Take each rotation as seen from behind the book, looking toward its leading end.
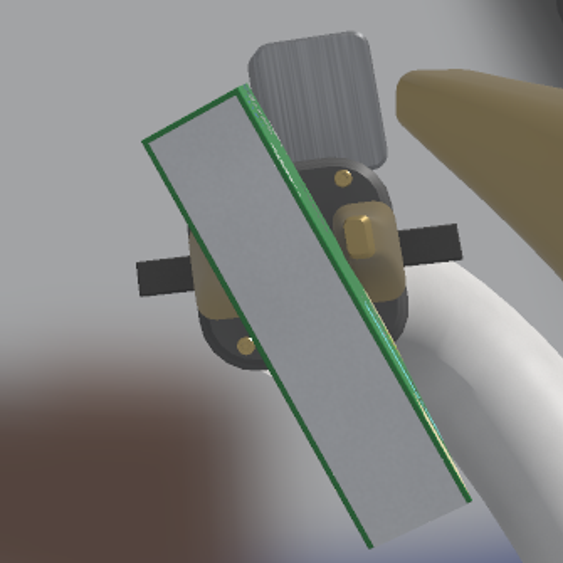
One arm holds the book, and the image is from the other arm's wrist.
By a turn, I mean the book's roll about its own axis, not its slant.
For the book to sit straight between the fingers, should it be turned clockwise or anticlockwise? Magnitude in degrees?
Anticlockwise, 21 degrees

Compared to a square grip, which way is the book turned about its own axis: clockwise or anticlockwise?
Clockwise
